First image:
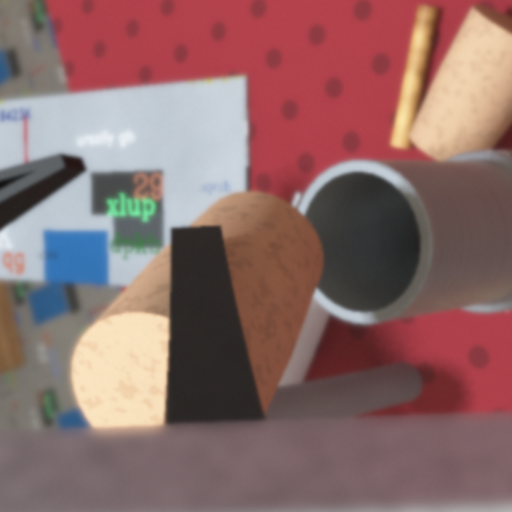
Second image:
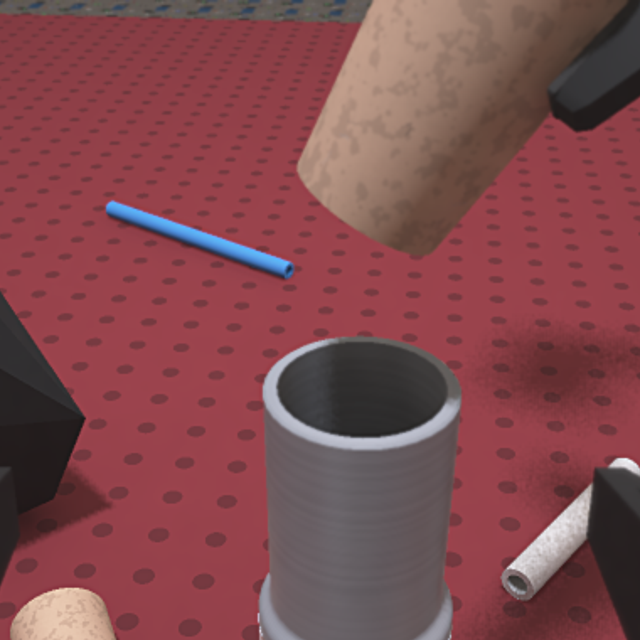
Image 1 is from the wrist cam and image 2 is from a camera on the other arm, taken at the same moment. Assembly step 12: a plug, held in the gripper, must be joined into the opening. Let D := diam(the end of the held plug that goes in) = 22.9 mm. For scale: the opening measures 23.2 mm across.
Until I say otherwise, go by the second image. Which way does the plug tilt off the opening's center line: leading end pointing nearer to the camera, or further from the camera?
Nearer
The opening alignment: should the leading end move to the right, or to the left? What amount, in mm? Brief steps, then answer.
Leading end at (367, 205), opening at (361, 386)
Gap along the axis ≈ 26.3 mm
Pushed straight in, it lands at (361, 386)
Its miss has a component of 0.1 px to the left
Scale that way ≈ 7.4 px/mm
Offset = 0.1 / 7.4 = 0.0 mm
So: 0.0 mm
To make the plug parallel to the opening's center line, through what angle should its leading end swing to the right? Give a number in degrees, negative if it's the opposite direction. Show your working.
Leading end at (367, 205)
20 mm back along its center line: (462, 57)
If it were straight, that would be at (372, 34)
The difference has a component of 91.3 px to the right
At about 9.16 px/mm, that's 91.3 / 9.16 = 10.0 mm
Its tail end leans asin(10.0 / 20) = 30° that way, so its leading end points to the left
So: +30
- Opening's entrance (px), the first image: (358, 241)
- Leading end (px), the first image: (259, 249)
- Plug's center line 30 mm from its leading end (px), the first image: (182, 364)
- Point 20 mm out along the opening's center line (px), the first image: (285, 247)
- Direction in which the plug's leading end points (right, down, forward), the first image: [0.39, -0.42, 0.82]
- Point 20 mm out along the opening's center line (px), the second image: (365, 253)
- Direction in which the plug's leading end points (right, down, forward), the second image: [-0.49, 0.73, 0.48]
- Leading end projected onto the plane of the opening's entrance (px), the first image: (358, 241)
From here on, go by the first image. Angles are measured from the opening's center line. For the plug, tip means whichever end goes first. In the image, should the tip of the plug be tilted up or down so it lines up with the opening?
down
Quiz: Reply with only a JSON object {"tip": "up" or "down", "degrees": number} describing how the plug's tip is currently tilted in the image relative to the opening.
{"tip": "up", "degrees": 27}
